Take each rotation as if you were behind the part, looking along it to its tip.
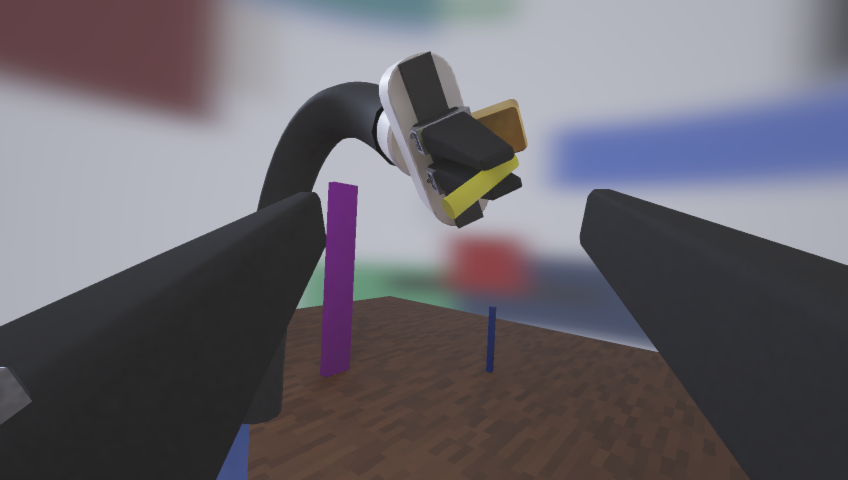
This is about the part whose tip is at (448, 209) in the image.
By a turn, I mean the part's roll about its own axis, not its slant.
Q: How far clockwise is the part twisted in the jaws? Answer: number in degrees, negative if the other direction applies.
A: 15.3

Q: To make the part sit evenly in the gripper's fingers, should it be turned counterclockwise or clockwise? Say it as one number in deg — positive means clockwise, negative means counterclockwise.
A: -15.3
